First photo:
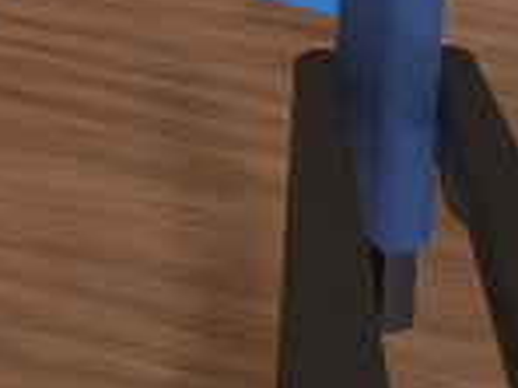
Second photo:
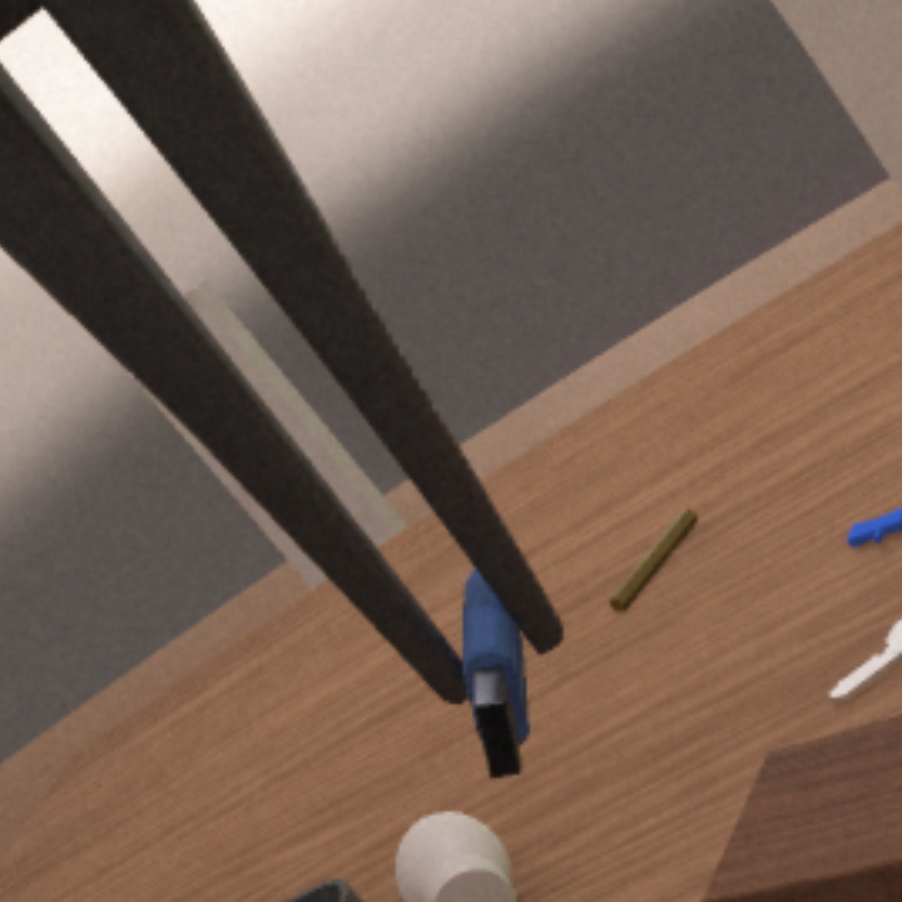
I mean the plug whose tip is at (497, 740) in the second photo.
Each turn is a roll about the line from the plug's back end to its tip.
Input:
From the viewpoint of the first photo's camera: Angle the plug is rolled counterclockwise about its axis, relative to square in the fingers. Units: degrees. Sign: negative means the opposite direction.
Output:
21
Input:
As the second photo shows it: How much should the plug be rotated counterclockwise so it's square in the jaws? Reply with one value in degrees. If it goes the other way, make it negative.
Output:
21
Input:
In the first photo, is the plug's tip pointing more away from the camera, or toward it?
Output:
away
